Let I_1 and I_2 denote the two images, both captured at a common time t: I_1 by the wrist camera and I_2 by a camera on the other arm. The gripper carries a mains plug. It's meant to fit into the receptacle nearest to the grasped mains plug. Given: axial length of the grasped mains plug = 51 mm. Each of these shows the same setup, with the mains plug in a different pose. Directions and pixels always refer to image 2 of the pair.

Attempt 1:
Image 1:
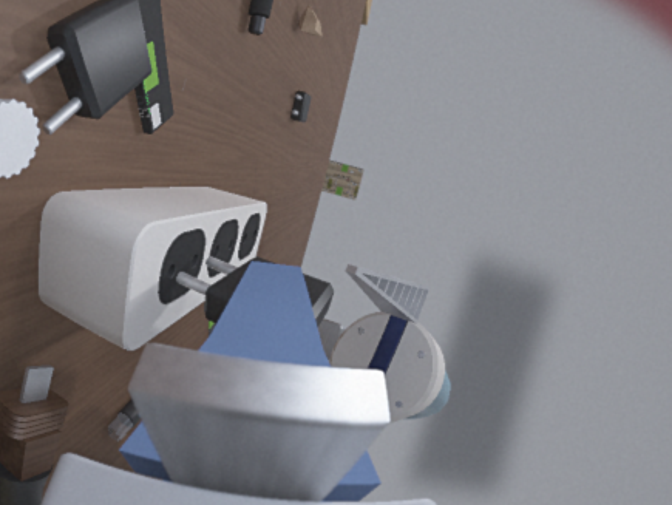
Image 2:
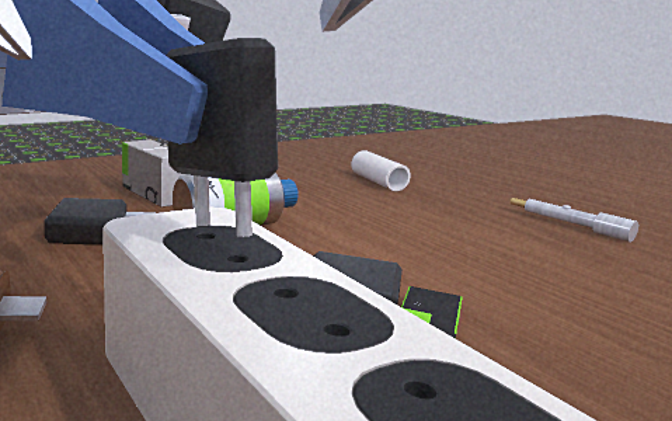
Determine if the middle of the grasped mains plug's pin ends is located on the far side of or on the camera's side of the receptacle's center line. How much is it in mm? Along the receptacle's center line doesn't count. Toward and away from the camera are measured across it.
Far side, 0.2 mm
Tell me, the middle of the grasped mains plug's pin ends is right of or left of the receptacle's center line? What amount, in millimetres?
Right, 0.4 mm
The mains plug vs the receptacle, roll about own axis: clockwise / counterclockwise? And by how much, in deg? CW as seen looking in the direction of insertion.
Counterclockwise, 9°
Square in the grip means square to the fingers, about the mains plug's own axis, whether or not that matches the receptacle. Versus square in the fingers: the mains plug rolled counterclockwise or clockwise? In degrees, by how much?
Clockwise, 14°
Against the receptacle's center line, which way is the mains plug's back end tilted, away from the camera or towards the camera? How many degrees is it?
Away, 7°
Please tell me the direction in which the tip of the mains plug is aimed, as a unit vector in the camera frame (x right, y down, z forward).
[0.05, 0.99, 0.15]

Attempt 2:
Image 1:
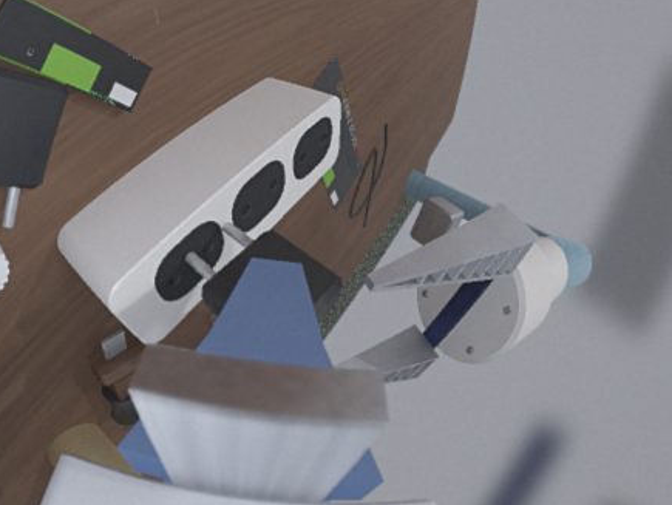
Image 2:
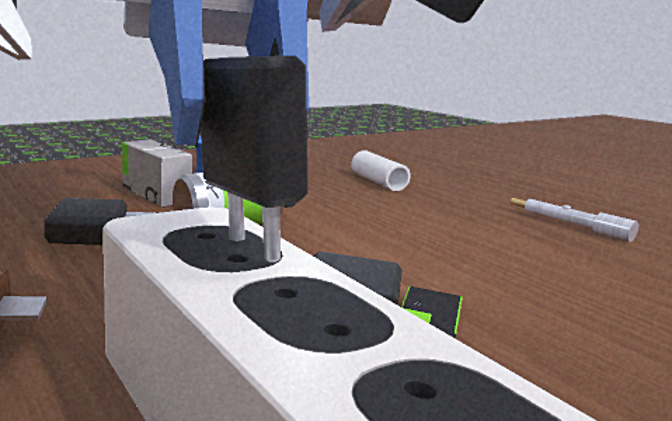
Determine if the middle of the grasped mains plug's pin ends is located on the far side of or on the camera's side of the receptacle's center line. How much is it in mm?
Camera's side, 5.2 mm
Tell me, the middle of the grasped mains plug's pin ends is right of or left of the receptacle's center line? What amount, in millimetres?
Right, 9.2 mm
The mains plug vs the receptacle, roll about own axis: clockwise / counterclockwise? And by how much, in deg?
Clockwise, 1°
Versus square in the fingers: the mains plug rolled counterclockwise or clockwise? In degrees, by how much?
Counterclockwise, 19°
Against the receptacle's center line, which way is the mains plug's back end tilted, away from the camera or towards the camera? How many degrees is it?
Away, 2°
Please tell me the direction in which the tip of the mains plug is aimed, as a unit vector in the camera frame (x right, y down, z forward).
[0.06, 0.97, 0.23]
